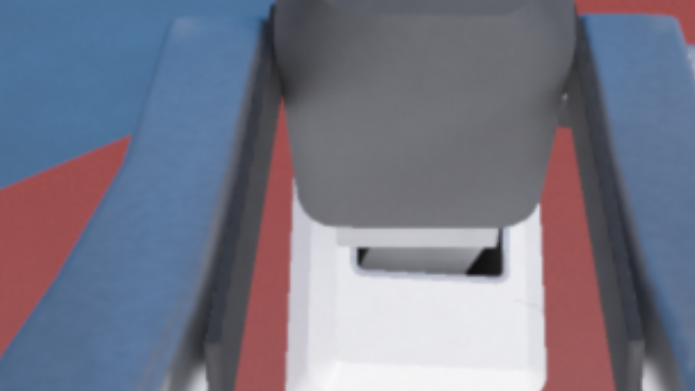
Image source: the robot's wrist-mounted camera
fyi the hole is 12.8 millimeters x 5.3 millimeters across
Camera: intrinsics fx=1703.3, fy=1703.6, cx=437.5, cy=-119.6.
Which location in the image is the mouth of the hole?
(430, 243)

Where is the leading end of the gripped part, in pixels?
(416, 219)

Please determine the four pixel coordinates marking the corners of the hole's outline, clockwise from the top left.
(357, 209), (502, 218), (504, 278), (356, 270)

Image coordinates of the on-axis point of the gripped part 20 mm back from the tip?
(420, 122)

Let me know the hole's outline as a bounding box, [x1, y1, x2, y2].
[356, 209, 504, 278]

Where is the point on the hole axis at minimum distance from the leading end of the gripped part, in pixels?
(472, 178)

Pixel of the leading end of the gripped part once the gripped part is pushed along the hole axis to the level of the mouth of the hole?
(379, 281)

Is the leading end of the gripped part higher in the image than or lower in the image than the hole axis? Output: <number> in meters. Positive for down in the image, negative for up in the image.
0.004

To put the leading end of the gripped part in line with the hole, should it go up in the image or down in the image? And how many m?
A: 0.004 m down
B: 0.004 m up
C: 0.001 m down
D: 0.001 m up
B

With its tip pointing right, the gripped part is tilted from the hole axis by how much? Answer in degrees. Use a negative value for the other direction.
10

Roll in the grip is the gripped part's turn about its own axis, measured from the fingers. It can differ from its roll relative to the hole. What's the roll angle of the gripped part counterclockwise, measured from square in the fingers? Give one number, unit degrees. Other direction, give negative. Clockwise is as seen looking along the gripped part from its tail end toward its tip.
0

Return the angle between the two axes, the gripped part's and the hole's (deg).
10 degrees
